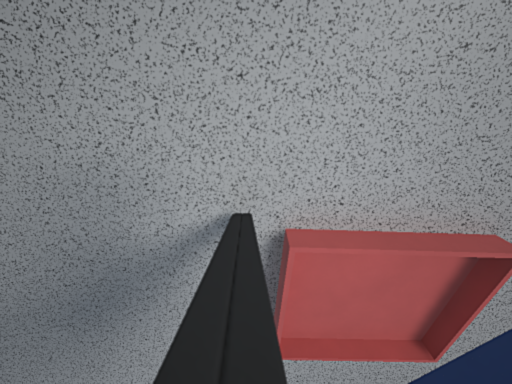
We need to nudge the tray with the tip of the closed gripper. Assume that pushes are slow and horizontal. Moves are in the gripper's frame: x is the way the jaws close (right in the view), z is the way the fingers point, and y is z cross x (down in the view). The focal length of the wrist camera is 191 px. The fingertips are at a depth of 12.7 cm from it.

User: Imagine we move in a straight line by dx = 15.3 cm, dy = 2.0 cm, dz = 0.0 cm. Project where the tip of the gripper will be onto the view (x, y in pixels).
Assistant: [459, 235]

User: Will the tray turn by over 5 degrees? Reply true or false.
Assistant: false
